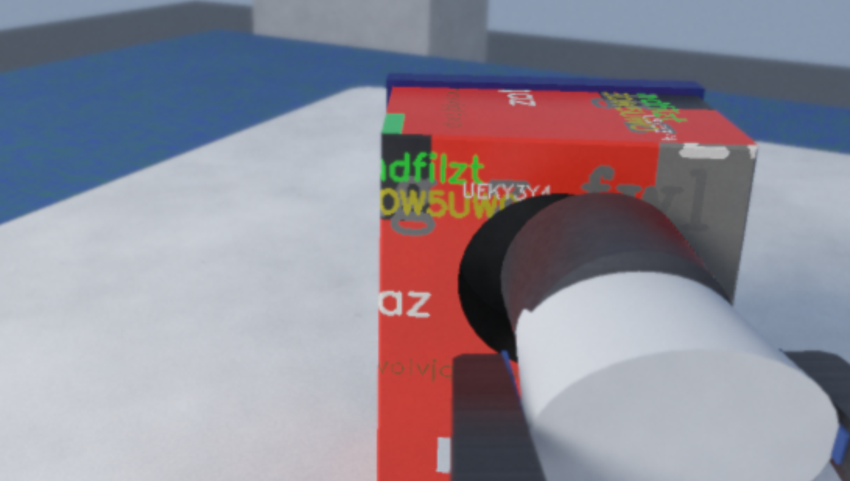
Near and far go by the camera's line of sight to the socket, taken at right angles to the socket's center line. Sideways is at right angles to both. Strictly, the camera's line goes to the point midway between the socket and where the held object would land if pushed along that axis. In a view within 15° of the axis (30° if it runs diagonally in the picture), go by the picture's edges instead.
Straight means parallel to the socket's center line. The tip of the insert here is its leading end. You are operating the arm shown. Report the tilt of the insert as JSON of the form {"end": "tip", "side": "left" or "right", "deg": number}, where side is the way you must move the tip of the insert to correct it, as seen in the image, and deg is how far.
{"end": "tip", "side": "right", "deg": 4}
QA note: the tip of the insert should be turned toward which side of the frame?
Right
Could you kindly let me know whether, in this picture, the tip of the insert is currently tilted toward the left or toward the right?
The tip is tilted toward the left.
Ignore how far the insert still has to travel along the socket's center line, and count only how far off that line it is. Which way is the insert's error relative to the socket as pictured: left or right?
Right
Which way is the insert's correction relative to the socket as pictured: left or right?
Left
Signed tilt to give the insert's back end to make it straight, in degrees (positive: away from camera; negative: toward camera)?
-7°
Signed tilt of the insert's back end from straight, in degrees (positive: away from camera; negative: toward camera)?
+7°
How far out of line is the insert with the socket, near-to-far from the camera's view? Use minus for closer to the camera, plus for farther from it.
-3.4 mm
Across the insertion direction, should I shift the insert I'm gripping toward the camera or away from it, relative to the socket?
I should shift it away from the camera.
